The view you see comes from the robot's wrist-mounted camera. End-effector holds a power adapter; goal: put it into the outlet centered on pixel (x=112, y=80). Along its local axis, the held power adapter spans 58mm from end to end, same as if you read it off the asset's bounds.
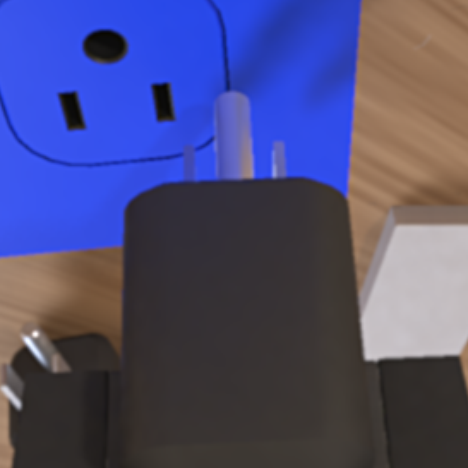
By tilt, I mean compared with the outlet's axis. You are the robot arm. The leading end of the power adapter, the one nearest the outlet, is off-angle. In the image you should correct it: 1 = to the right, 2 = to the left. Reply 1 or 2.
2

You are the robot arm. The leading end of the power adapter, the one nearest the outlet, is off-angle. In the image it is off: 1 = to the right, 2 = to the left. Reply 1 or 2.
1

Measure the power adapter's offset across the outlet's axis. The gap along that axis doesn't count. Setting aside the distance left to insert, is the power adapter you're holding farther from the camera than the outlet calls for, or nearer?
Farther

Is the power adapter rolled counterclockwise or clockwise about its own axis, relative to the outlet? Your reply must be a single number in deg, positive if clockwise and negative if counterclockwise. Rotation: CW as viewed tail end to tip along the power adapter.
1

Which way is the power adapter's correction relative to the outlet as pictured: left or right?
Left

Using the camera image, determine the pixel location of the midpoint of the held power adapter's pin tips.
[233, 131]

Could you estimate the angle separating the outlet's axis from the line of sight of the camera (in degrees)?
45 degrees

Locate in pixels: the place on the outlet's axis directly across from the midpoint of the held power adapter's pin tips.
[113, 103]

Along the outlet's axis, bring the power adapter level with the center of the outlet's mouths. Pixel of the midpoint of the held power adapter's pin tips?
[230, 108]
